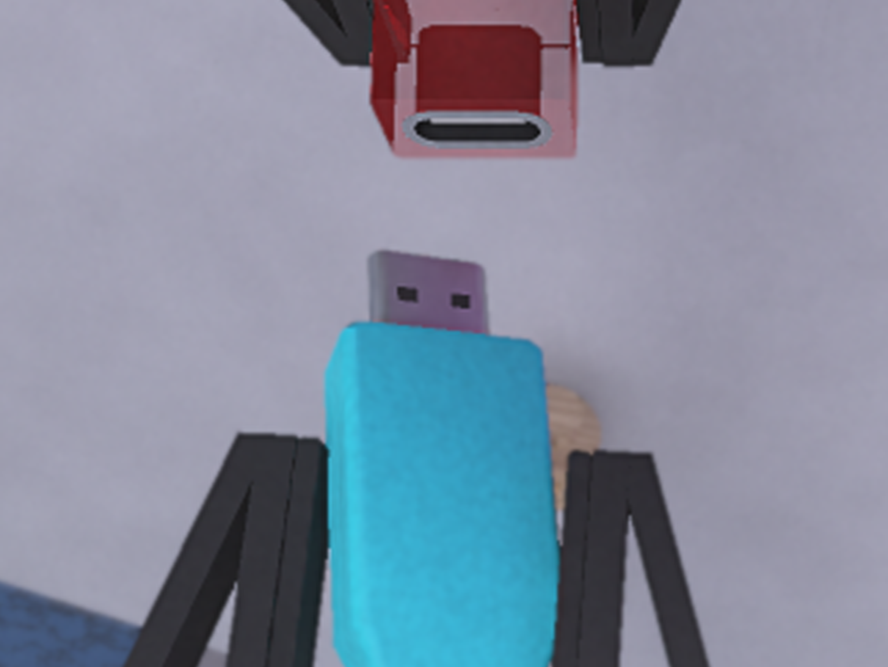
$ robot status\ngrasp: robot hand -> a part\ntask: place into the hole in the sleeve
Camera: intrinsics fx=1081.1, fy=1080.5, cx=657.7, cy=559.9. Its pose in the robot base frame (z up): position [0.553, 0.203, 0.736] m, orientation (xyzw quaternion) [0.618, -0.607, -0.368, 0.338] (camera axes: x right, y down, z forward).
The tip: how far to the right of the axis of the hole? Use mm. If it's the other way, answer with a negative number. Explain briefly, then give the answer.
Tip at (427, 262), hole at (477, 130)
Gap along the axis ≈ 9.4 mm
Pushed straight in, it lands at (431, 137)
Its miss has a component of 46.0 px to the left
Scale that way ≈ 14.5 px/mm
Offset = 46.0 / 14.5 = 3.2 mm
Answer: -3.2
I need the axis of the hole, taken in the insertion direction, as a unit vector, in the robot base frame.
[0.36, 0.04, -0.93]
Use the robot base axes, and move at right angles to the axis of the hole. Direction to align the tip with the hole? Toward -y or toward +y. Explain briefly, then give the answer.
Move to the right ≈ 3.2 mm, along [-0.19, -0.97, -0.12]
Move away from the viewer ≈ -1.7 mm, along [-0.91, 0.22, -0.35]
y: 3.2 × -0.97 + -1.7 × 0.22 = -3.5 mm
Answer: -y
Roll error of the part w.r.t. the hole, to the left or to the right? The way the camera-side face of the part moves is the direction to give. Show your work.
Across its tip, its midline runs from (367, 254) to (483, 270)
Matched to the hole, that would run from (368, 268) to (485, 257)
So it's rolled about 26° to the right
Answer: right
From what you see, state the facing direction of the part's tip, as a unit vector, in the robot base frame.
[0.28, 0.15, -0.95]
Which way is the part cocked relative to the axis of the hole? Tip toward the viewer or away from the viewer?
away
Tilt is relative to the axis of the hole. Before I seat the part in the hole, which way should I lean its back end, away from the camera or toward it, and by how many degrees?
Away from the camera, by 6 degrees.
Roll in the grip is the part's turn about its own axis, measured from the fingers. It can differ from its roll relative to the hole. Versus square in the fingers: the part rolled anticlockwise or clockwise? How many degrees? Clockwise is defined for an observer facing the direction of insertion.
clockwise, 26°
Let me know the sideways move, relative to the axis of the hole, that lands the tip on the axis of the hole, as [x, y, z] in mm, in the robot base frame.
[0.9, -3.5, 0.2]
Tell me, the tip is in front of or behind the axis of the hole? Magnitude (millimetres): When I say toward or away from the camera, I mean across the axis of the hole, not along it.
behind, 1.7 mm
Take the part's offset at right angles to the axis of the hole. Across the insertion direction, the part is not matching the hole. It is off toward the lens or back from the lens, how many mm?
Back from the lens, 1.7 mm.
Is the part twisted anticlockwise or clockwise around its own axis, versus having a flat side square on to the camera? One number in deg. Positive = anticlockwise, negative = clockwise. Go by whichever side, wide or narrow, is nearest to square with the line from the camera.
-16
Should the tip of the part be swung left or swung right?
It should be swung right.
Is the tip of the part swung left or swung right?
It's swung left.
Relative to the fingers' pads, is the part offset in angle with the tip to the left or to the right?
left
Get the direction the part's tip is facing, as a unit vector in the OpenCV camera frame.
[-0.11, -0.97, 0.24]
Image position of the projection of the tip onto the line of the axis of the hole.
(474, 256)
